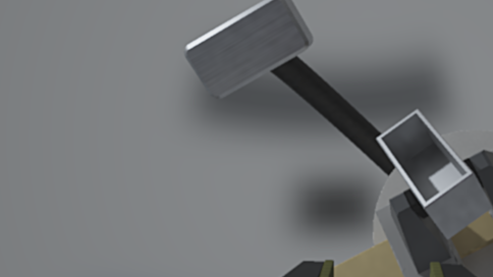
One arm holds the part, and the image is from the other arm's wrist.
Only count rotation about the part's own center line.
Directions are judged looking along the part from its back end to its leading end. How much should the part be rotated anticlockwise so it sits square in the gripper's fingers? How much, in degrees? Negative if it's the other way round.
9
